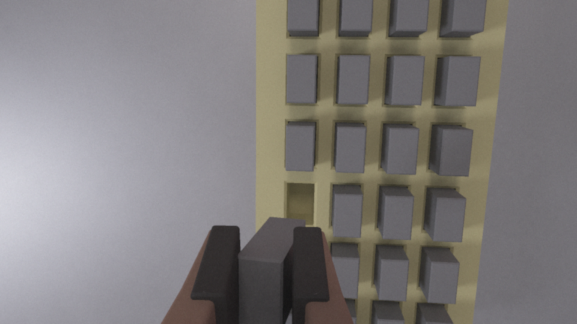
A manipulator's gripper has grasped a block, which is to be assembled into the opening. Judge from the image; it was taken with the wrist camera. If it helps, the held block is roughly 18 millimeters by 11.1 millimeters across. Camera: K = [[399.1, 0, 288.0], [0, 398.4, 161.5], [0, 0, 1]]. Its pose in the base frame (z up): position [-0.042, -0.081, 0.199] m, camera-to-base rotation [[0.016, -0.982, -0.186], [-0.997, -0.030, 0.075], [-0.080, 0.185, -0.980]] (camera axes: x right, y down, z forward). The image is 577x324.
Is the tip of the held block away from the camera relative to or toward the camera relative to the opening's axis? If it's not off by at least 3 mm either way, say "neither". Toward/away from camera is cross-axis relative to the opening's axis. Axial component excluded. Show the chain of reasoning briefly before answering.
Tip at (287, 245), opening at (300, 204)
Gap along the axis ≈ 51.8 mm
Pushed straight in, it lands at (297, 199)
Its miss has a component of 5.1 px toward the camera
Scale that way ≈ 2.21 px/mm
Offset = 5.1 / 2.21 = 2.3 mm
Final answer: neither
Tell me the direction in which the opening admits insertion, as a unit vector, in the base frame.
[0.00, 0.00, -1.00]
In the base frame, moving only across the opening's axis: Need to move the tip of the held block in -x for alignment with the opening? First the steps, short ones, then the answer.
Move right ≈ 1.7 mm, along [-0.16, -0.99, 0.00]
Move away from the camera ≈ 2.3 mm, along [-0.99, 0.16, 0.00]
x: 1.7 × -0.16 + 2.3 × -0.99 = -2.5 mm
Final answer: Yes
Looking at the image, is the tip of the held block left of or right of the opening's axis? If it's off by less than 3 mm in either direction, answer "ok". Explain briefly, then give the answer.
Tip at (287, 245), opening at (300, 204)
Gap along the axis ≈ 51.8 mm
Pushed straight in, it lands at (297, 199)
Its miss has a component of 3.9 px left
Scale that way ≈ 2.31 px/mm
Offset = 3.9 / 2.31 = 1.7 mm
Final answer: ok
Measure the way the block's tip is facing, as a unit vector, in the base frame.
[0.00, -0.14, -0.99]
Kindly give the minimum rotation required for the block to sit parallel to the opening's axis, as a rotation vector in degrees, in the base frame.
[8, 0, 0]
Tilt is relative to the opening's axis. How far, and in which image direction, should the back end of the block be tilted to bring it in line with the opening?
8° to the right
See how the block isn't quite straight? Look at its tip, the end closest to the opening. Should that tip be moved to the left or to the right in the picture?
Left
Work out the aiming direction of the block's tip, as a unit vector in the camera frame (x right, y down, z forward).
[0.21, -0.18, 0.96]
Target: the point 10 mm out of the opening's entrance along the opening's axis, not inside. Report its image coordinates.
(298, 211)
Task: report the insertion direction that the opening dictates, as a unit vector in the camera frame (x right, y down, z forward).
[0.08, -0.18, 0.98]
